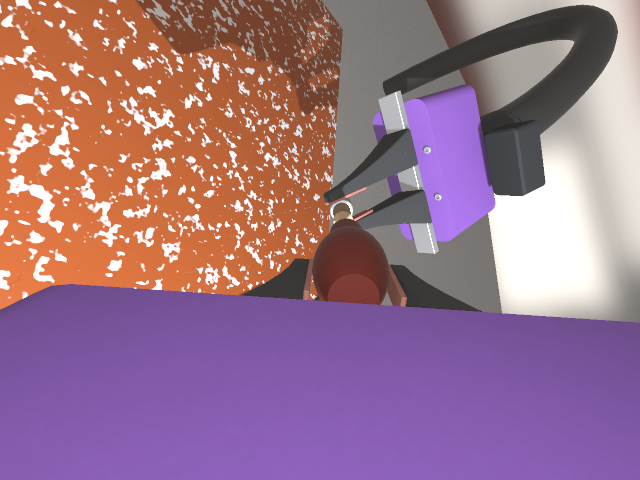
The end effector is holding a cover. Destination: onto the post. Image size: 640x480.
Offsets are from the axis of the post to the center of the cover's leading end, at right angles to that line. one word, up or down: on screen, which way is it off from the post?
down

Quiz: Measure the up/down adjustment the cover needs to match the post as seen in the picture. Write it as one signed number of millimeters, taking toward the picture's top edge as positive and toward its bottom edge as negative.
+1.6 mm
